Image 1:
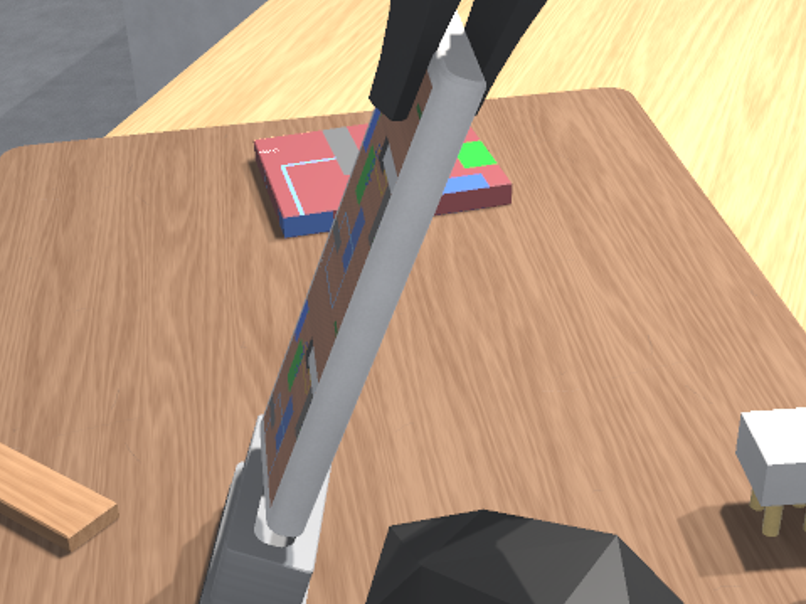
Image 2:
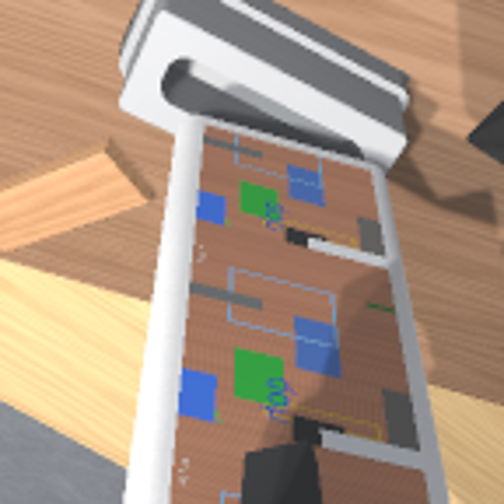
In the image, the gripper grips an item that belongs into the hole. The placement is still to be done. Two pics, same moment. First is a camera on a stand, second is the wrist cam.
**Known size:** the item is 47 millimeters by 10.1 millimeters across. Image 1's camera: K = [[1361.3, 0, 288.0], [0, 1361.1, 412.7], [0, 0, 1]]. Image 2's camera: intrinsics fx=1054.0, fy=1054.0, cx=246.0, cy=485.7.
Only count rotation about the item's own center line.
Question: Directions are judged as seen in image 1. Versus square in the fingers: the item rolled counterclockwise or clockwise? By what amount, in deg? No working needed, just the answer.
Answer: 31.6 degrees clockwise
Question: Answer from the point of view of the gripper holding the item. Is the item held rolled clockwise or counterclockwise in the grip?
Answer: clockwise
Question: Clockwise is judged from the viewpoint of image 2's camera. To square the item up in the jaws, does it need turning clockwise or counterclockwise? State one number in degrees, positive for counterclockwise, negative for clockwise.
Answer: 31.6
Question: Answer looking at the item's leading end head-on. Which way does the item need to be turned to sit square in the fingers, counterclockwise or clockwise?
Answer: clockwise
